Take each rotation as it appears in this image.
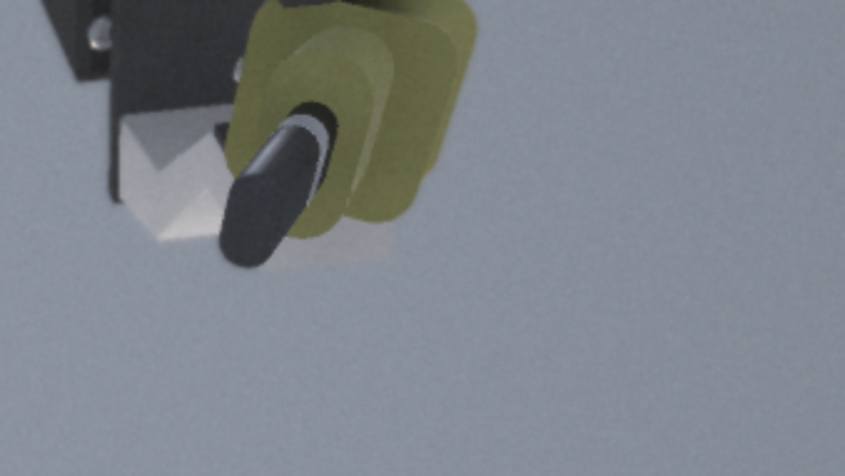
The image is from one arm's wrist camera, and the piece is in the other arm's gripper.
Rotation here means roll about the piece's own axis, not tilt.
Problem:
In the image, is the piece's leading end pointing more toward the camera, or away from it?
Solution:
toward
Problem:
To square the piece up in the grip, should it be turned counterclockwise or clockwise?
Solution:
counterclockwise
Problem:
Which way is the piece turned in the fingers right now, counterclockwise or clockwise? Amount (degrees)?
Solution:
8.0° clockwise
